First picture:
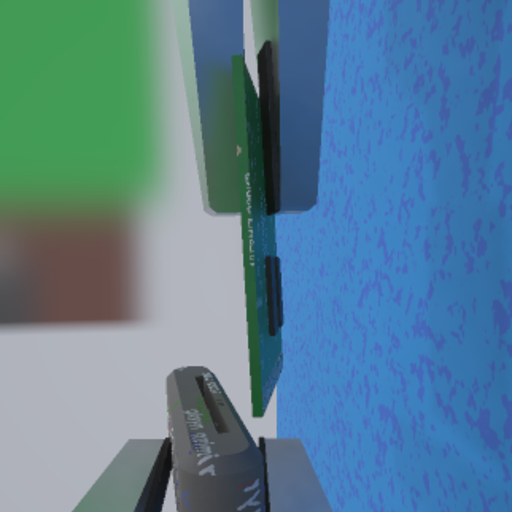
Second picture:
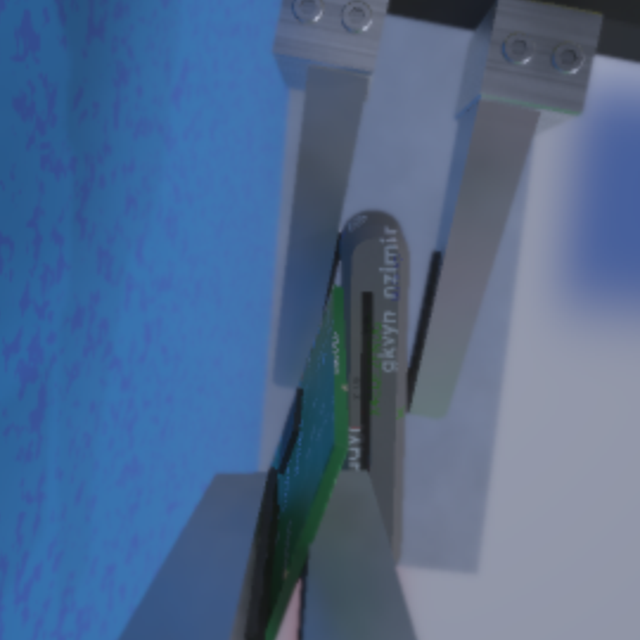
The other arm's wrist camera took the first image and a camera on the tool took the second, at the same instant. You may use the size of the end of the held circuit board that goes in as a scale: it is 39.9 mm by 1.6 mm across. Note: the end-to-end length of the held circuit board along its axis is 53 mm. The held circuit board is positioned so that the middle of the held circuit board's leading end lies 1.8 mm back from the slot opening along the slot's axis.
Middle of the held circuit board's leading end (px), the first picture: [271, 387]
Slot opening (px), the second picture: [365, 407]

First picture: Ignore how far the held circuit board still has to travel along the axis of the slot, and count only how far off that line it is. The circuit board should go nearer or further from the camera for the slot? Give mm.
Further, 1.1 mm.

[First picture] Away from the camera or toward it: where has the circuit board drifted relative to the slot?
Toward it

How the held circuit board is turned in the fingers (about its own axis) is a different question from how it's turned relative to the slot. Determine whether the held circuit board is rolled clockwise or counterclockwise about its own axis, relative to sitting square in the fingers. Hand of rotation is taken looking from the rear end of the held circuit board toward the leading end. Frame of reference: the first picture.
Clockwise
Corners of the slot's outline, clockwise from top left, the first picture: [194, 376], [203, 375], [230, 432], [217, 433]
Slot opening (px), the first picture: [208, 398]

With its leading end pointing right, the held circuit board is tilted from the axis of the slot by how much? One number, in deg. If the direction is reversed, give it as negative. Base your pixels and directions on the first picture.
1.0

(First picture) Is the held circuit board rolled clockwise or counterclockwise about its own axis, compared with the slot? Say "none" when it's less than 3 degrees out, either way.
Clockwise
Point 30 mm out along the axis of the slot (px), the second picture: [371, 501]
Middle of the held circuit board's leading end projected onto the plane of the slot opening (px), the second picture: [300, 390]
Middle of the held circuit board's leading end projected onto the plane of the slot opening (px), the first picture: [271, 397]
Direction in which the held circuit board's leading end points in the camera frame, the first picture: [0.06, 1.00, 0.01]
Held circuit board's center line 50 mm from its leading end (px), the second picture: [280, 595]
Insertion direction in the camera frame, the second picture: [0.02, -0.21, 0.98]
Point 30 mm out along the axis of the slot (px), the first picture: [201, 234]
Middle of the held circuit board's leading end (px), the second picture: [299, 394]

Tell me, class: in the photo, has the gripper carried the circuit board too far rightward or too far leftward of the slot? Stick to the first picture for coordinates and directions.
It has carried it too far rightward.

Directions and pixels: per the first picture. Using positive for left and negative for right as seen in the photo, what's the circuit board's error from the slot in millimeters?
-11.3 mm

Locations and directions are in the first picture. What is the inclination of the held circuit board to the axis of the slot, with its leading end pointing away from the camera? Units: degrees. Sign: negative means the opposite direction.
-1.5
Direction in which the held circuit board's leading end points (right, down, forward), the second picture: [0.01, -0.24, 0.97]

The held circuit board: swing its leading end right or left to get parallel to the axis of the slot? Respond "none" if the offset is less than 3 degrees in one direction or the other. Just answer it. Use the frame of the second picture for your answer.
none
